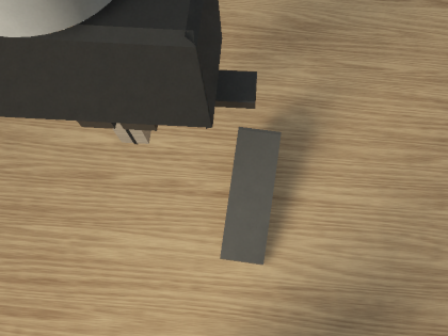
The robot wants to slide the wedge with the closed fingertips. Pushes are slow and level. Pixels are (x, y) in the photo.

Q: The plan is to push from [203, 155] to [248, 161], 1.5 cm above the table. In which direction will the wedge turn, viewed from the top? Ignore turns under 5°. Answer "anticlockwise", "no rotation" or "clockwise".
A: clockwise
